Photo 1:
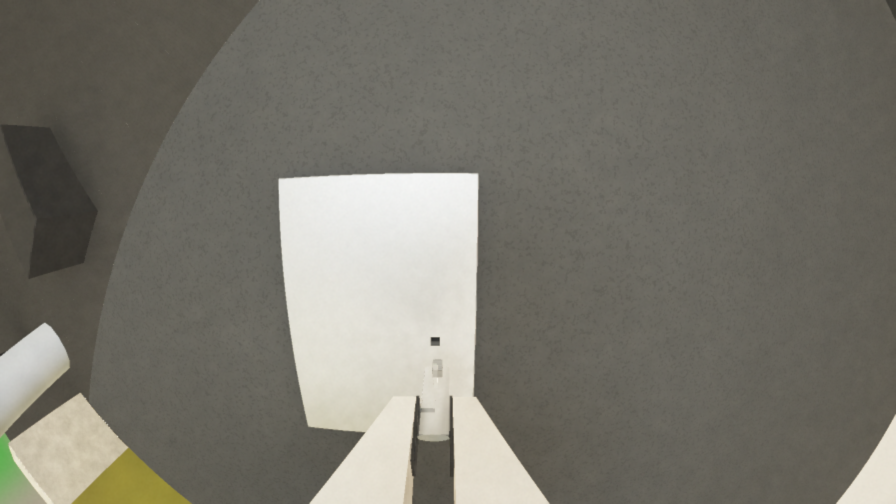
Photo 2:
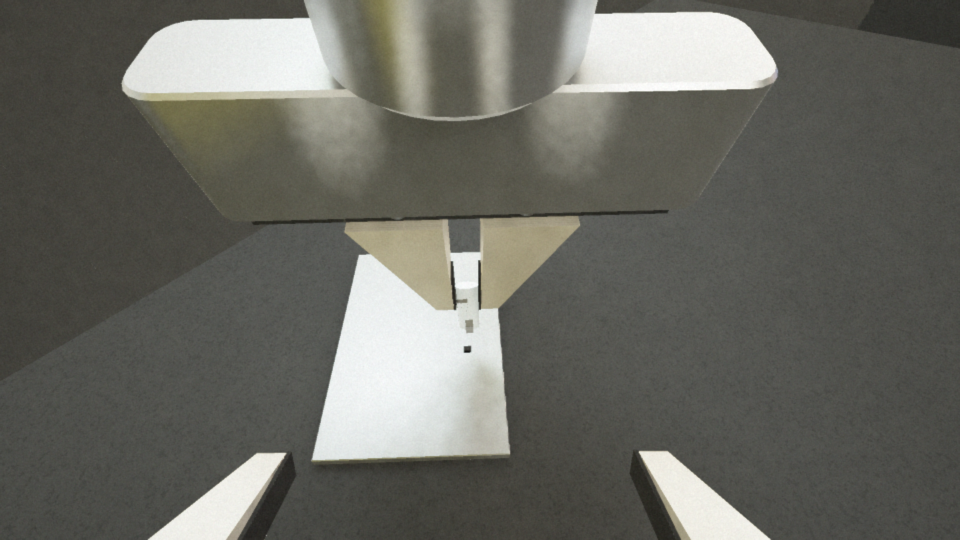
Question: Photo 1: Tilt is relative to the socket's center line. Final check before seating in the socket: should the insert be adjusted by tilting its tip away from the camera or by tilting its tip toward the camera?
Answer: It should be adjusted by tilting its tip 8° away from the camera.

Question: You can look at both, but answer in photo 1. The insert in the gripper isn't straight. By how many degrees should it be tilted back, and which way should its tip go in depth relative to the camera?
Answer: 8°, tip away from the camera

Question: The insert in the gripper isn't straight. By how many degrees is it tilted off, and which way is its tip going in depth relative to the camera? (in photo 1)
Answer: 8°, tip toward the camera

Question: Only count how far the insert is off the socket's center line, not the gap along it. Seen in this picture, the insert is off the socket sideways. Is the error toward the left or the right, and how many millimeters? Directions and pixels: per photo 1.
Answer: Toward the right, 1.4 mm

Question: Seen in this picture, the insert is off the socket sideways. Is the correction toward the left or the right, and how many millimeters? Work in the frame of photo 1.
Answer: Toward the left, 1.4 mm

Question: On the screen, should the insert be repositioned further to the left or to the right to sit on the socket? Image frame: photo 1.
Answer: It should be repositioned further to the left.
